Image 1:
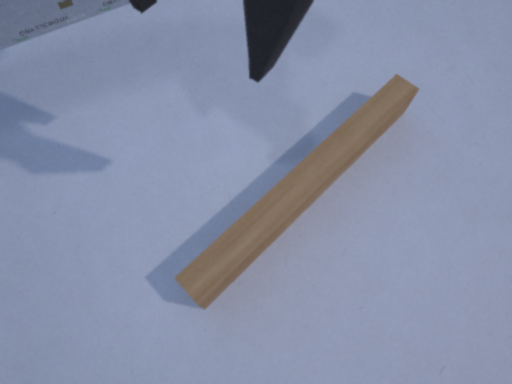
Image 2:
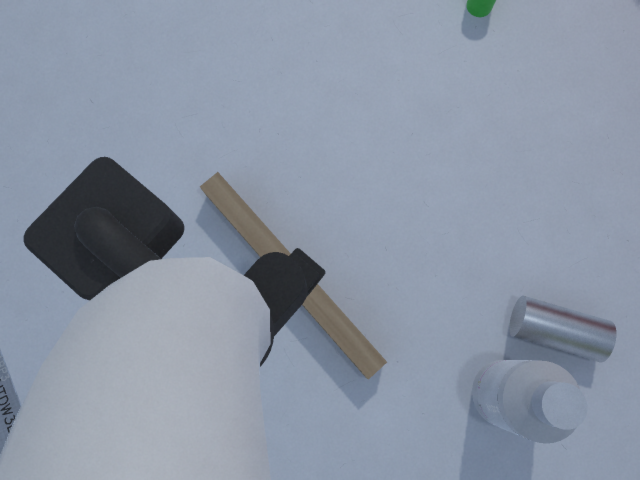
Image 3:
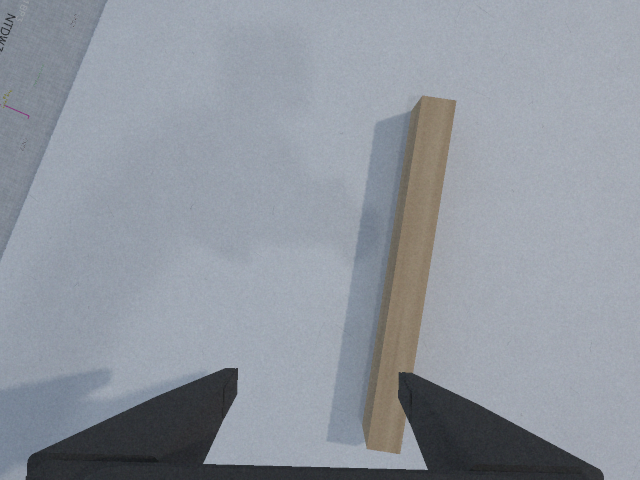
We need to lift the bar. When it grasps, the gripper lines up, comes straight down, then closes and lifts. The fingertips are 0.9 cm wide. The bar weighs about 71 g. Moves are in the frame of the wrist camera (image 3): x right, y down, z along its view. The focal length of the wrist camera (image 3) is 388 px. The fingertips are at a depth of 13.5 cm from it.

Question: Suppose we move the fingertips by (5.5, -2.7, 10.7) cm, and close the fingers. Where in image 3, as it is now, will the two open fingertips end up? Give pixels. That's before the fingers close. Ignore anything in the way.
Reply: (361, 275) and (451, 277)

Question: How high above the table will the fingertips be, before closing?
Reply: 1.3 cm

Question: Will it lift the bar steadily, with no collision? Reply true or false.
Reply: true

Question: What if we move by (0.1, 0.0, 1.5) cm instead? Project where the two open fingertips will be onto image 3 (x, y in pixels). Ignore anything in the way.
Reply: (247, 367) and (392, 370)
